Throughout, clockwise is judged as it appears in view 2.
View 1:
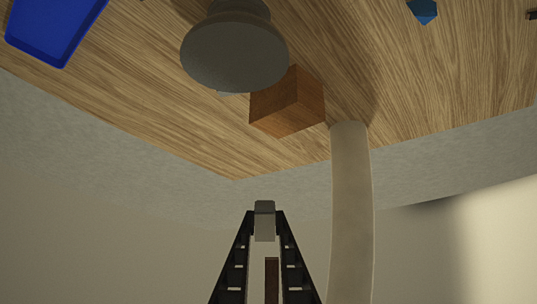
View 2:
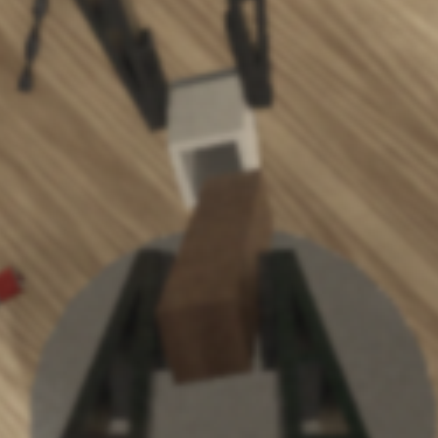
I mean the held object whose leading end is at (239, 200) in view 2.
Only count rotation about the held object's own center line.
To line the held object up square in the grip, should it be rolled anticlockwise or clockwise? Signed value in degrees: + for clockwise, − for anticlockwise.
13
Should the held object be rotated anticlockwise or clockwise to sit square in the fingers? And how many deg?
clockwise, 13°
